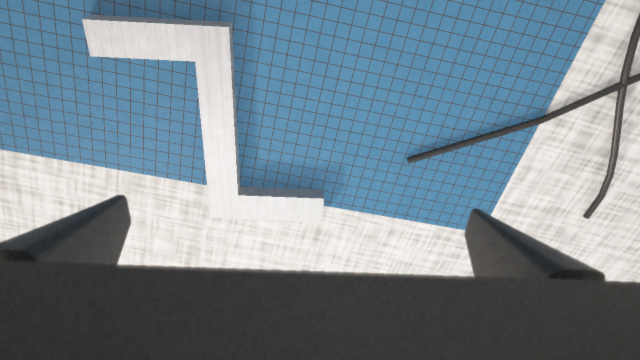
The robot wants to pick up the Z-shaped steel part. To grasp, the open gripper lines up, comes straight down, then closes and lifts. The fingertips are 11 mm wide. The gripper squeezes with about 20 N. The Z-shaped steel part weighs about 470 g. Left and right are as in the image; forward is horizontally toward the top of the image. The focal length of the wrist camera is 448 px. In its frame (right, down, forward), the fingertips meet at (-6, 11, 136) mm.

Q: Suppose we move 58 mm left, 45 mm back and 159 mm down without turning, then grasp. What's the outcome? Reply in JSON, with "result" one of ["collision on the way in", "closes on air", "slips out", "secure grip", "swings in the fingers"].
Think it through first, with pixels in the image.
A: Open fingertips: (140, 119) and (298, 126)
Their height above the table: 4 mm
Way in: clear.
The fingers overlap it by 7 mm from their tips.
Width at the pads: 20 mm
Once gripped, the pads press on it head-on.
Weight: about 470 g
Center of mass: (220, 130), 4 mm horizontally from the middle of where it's gripped
The pads can hold that.
Answer: {"result": "secure grip"}

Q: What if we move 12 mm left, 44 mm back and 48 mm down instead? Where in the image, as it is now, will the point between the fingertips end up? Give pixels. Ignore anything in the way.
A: (279, 229)

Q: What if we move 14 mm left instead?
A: (255, 215)

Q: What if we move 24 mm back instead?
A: (302, 273)
